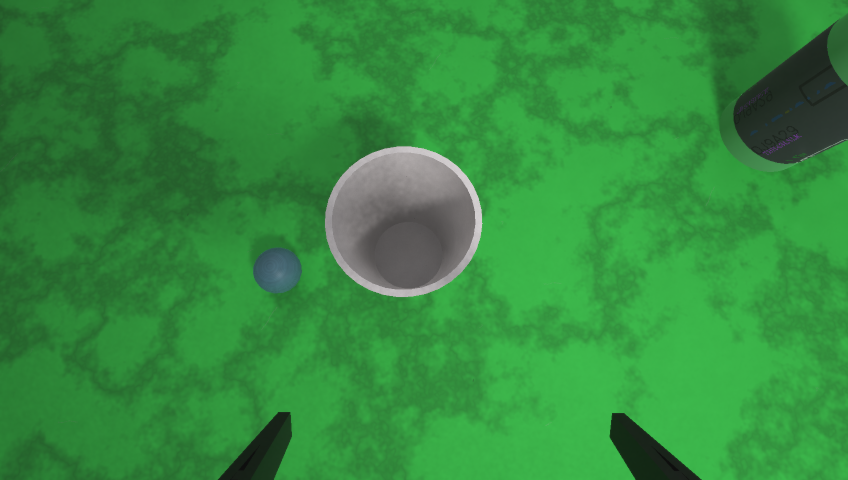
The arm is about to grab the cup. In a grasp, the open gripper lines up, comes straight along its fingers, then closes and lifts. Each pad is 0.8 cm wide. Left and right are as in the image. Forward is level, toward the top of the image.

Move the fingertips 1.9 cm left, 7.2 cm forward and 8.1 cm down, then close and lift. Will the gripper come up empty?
No

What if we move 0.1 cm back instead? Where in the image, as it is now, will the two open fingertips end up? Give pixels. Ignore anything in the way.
(290, 429) and (611, 429)

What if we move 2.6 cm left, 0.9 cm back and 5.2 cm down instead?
(267, 423) and (498, 423)

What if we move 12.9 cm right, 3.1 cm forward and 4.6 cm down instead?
(623, 327) and (845, 328)

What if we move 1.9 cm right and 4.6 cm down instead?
(370, 402) and (606, 403)
